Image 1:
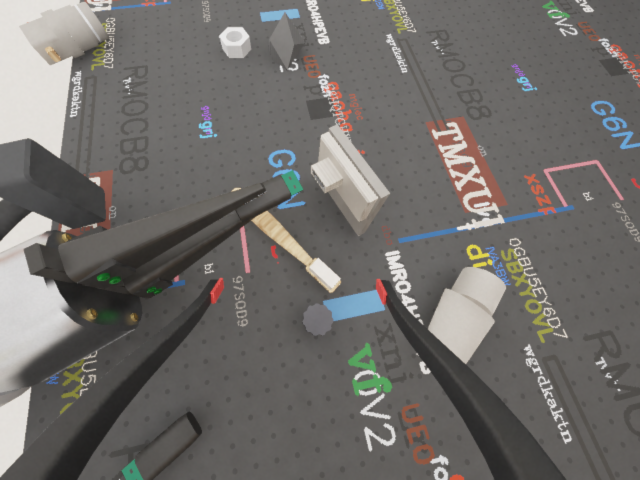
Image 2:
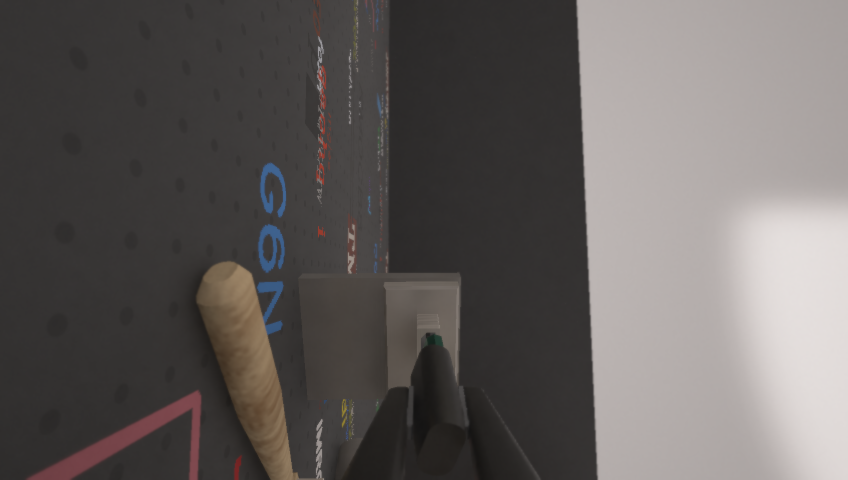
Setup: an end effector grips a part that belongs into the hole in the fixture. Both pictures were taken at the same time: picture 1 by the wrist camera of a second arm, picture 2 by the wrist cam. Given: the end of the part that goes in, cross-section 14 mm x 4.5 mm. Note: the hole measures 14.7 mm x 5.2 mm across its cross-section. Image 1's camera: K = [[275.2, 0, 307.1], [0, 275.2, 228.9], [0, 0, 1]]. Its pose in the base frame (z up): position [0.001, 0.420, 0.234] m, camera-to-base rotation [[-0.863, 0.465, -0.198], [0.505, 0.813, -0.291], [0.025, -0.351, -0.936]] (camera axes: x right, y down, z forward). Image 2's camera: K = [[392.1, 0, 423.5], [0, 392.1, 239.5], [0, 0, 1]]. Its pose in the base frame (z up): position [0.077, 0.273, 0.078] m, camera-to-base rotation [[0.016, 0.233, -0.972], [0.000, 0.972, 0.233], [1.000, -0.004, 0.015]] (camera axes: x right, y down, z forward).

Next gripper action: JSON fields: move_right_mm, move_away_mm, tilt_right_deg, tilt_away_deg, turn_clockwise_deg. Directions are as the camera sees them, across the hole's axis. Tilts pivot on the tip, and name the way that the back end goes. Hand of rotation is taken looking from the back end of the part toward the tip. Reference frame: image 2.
{"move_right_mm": 0.0, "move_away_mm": 6.1, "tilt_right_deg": -3, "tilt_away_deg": -2, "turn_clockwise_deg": -19}

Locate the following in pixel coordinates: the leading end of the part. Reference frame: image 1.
[297, 180]

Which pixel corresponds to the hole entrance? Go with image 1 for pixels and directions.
[318, 179]

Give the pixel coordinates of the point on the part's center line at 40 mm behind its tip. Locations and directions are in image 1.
[240, 208]

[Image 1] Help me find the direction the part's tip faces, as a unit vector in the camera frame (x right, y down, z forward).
[0.85, -0.47, 0.25]

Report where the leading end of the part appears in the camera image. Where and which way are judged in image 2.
[428, 351]

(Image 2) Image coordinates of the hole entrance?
[428, 350]

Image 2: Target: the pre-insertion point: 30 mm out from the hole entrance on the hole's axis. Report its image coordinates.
[430, 401]

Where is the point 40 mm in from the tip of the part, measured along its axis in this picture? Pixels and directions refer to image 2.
[440, 440]

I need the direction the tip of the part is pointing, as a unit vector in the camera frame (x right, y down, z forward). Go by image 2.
[-0.06, -0.26, 0.96]

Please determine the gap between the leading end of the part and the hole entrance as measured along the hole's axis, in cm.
1.2 cm

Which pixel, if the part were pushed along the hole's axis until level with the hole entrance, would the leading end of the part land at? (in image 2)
[427, 335]

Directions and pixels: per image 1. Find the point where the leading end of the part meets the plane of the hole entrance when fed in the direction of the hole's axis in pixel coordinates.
[313, 172]

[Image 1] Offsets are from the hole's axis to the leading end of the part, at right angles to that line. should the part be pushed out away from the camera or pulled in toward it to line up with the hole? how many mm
pulled in toward the camera, 3 mm

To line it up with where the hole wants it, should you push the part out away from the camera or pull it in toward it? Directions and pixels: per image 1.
Pull in
